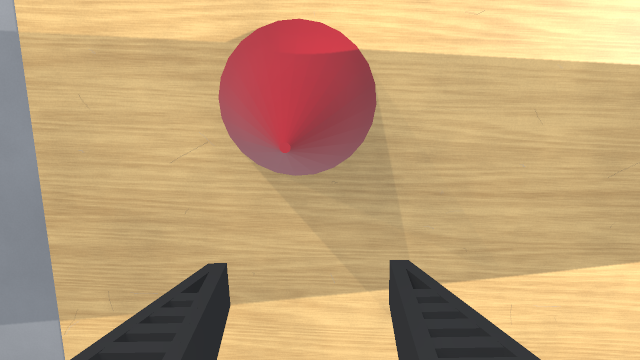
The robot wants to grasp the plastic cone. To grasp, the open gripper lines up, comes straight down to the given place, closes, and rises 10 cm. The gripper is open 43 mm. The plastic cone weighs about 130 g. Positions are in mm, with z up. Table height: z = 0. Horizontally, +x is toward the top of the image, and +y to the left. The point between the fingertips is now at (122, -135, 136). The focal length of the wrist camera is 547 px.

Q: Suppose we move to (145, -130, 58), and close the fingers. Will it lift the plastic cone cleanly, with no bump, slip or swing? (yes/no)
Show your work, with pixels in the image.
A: Open fingertips: (246, 133) and (357, 130)
Their height above the table: 58 mm
Way in: clear.
The fingers overlap it by 28 mm from their tips.
Width at the pads: 27 mm
Once gripped, the pads press on it about 25° from head-on.
Weight: about 130 g
Center of mass: (294, 110), 1 mm horizontally from the middle of where it's gripped
The pads can hold that.
Answer: yes

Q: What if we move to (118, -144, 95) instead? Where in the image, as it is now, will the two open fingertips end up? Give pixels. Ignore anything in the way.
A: (273, 235) and (399, 232)

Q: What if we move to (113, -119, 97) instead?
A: (202, 250) and (328, 248)
